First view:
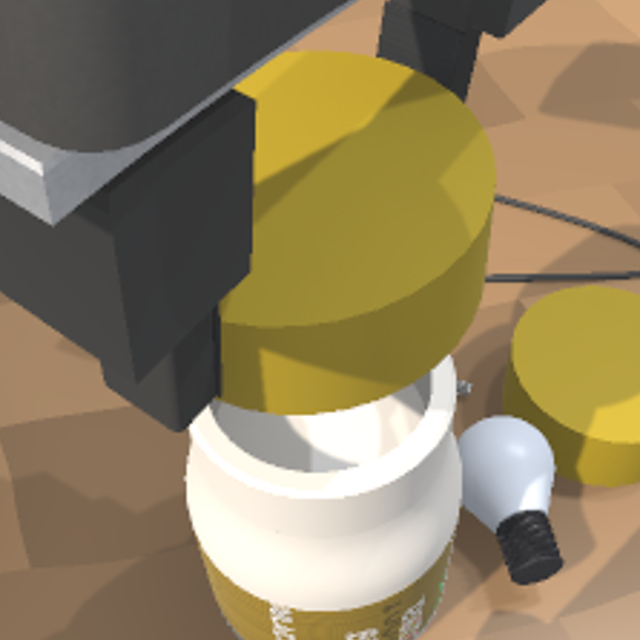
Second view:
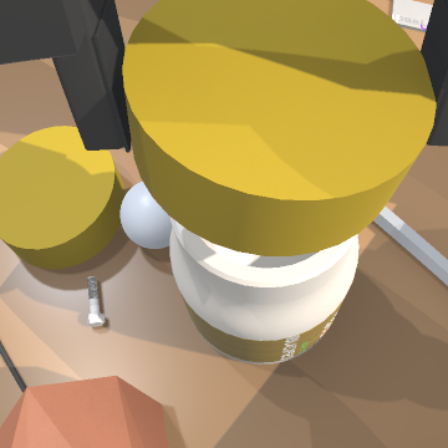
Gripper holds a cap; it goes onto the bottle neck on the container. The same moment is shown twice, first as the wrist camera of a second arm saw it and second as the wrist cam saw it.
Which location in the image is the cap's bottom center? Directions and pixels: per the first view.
x=307, y=263
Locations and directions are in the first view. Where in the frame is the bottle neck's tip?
x=319, y=376
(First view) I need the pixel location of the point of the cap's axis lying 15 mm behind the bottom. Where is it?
x=299, y=197
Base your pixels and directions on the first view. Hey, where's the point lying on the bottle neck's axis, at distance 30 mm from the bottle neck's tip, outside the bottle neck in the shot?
x=313, y=257
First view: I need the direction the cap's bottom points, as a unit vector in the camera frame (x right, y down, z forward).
[0.02, 0.54, 0.84]
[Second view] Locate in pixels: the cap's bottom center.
x=269, y=132
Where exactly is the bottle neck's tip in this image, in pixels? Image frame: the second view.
x=266, y=192
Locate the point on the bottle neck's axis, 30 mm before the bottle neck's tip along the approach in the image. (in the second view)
x=269, y=122
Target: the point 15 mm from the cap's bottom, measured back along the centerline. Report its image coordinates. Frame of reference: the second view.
x=279, y=86
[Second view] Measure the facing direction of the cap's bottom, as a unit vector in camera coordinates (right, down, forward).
[-0.11, 0.38, 0.92]
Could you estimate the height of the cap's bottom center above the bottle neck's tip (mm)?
28.2 mm
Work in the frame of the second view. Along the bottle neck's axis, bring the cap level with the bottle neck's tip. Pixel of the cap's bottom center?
x=266, y=196
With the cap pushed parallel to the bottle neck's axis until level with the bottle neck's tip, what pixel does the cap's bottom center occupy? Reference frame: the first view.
x=313, y=373
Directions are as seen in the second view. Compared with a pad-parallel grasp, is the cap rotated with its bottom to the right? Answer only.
No
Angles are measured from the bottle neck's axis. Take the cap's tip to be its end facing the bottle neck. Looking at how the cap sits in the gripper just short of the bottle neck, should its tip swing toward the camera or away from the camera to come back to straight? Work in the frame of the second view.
Its tip should swing 2° away from the camera.
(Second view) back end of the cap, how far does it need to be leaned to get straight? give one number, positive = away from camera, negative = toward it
-2°
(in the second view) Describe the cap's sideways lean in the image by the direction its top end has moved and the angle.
Right, 6°
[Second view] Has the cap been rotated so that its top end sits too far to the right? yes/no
yes
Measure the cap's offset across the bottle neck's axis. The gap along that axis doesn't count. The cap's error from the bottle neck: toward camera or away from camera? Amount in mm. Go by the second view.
Toward camera, 1.3 mm.
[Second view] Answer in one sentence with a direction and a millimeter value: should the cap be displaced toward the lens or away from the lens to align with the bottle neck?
It should be displaced 1.3 mm away from the lens.
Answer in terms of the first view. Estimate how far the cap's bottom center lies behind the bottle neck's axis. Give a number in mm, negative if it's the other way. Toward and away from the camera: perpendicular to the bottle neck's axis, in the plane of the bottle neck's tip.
0.8
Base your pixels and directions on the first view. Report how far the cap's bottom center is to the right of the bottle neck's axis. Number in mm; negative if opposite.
-1.0
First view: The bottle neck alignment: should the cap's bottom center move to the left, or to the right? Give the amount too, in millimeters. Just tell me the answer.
Right, 1.0 mm
